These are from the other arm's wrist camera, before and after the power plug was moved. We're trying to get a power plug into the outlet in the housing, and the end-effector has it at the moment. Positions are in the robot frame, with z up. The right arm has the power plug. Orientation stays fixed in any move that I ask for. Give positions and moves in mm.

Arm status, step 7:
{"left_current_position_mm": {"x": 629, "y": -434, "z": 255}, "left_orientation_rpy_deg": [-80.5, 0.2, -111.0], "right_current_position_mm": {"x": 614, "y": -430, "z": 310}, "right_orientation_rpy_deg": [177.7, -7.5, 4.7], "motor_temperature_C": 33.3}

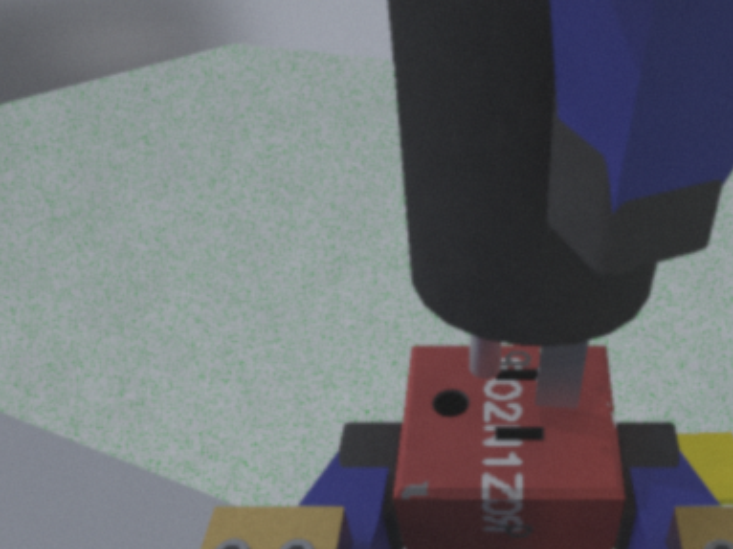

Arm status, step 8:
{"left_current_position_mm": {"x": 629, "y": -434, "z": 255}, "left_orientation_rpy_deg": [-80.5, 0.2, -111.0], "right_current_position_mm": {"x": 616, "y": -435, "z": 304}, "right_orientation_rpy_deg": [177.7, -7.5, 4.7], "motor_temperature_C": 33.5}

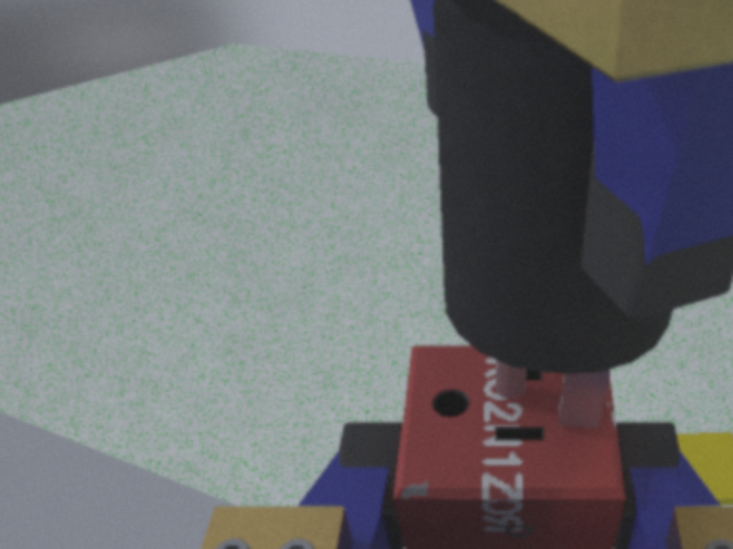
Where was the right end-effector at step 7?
{"x": 614, "y": -430, "z": 310}
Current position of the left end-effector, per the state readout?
{"x": 629, "y": -434, "z": 255}
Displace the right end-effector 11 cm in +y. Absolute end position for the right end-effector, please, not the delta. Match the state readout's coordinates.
{"x": 616, "y": -325, "z": 304}
